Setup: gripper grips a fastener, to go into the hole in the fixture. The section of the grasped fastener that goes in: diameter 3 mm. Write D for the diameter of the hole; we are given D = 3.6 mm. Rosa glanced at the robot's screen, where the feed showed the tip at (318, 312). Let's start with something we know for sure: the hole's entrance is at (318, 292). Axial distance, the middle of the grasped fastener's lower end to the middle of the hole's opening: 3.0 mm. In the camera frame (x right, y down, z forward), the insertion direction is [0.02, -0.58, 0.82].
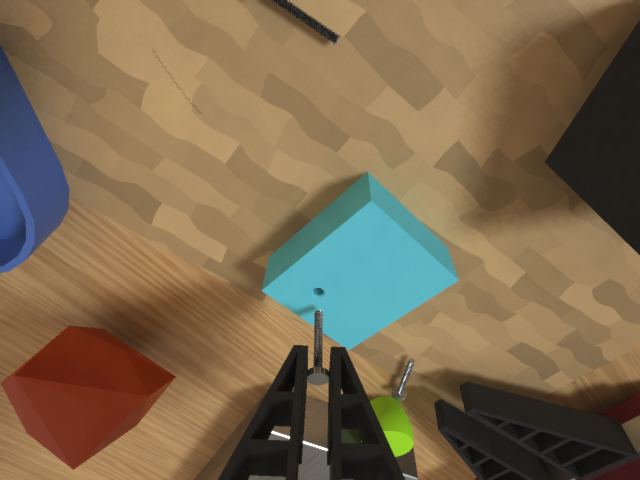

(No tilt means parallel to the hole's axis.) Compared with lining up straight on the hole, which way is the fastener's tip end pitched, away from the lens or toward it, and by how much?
Toward the lens, 4.8°
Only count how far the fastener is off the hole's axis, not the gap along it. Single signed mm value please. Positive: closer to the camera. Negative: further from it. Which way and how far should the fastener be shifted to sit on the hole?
6.6
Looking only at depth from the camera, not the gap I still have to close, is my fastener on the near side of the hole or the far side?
It's on the far side.
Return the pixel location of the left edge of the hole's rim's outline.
(313, 292)
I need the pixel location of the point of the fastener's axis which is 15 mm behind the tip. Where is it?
(318, 348)
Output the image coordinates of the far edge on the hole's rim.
(317, 296)
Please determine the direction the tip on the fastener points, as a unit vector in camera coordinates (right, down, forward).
[0.00, -0.65, 0.76]
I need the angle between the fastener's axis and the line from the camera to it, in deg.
50.3
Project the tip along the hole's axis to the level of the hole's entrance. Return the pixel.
(318, 306)
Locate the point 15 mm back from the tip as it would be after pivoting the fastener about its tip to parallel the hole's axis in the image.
(316, 345)
